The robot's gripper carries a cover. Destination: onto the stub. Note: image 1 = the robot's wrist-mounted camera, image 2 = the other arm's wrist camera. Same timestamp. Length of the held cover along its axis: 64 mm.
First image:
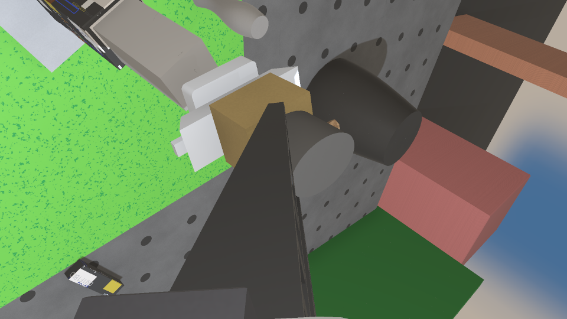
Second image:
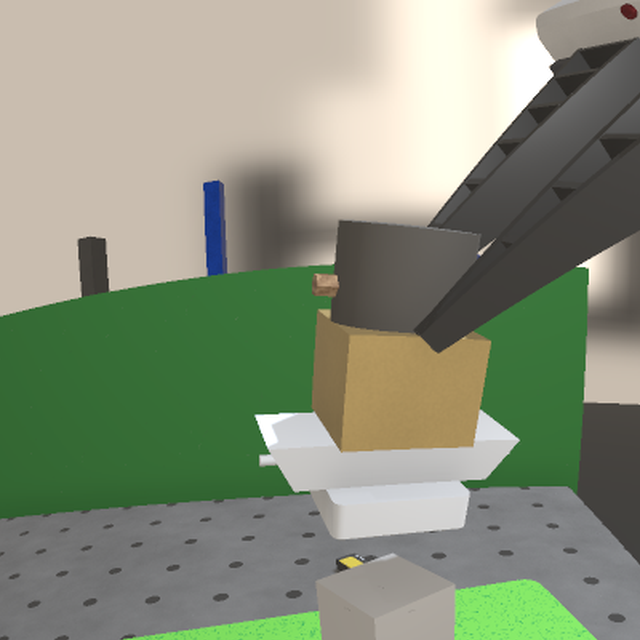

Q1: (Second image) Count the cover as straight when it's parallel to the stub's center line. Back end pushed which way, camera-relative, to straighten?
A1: Away from the camera.
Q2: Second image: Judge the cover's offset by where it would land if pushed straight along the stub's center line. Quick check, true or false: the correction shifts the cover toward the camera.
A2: True
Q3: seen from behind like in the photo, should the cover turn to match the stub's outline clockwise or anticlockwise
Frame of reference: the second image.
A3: anticlockwise
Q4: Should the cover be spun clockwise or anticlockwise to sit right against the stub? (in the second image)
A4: anticlockwise
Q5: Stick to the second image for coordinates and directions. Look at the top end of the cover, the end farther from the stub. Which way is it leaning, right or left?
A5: Right
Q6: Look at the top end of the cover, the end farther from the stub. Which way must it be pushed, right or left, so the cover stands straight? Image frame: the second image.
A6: Left
